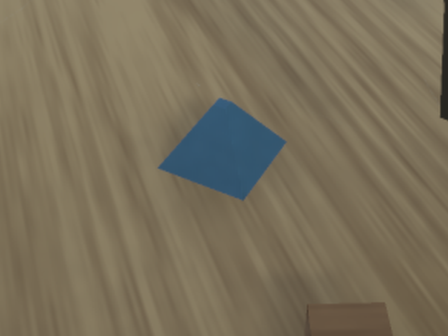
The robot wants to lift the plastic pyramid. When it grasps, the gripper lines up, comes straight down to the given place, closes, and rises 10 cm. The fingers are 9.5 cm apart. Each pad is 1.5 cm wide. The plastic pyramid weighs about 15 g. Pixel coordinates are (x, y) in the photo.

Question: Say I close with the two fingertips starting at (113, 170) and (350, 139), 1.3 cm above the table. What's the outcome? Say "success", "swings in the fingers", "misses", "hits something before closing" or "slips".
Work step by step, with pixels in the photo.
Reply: Way in: clear.
The fingers overlap it by 1.0 cm from their tips.
They meet a corner or a slope.
That's too steep for friction to hold.
Answer: slips
